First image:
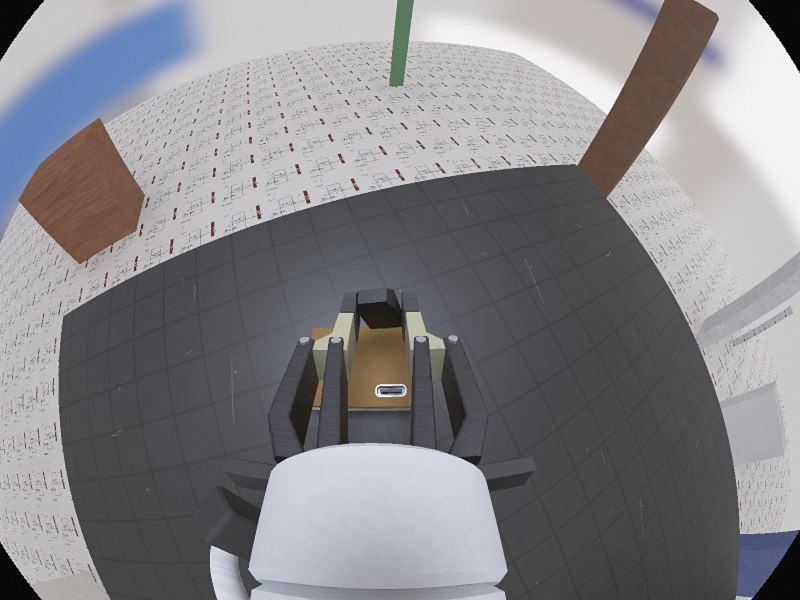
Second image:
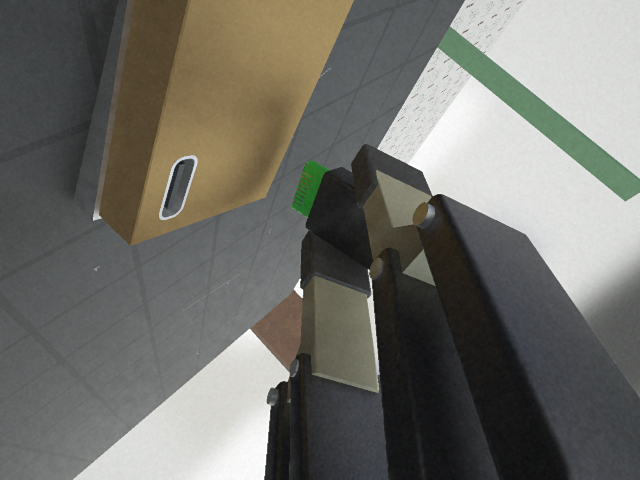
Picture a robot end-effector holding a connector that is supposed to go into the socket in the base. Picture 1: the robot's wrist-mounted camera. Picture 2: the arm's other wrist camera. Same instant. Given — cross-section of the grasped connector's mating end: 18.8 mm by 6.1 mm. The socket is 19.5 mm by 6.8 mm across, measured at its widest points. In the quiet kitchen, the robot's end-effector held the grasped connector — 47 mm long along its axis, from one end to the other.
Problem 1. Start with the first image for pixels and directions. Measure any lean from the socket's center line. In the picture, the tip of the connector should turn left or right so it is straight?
left
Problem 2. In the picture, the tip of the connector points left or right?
right
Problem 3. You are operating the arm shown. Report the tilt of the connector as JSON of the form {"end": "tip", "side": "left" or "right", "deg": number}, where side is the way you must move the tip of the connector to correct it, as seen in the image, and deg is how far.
{"end": "tip", "side": "left", "deg": 8}
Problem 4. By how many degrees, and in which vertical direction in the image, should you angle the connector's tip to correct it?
2° down
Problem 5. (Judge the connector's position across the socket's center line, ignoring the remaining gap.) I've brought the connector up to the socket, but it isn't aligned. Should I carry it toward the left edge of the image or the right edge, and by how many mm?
The right edge, 1 mm
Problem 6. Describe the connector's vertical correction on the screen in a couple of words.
Move it down
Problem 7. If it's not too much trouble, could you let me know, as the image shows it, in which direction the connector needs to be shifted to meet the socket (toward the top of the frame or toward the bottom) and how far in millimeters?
Toward the bottom of the frame, 44 mm
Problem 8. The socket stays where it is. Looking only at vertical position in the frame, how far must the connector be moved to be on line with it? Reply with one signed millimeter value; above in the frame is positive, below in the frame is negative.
-44 mm
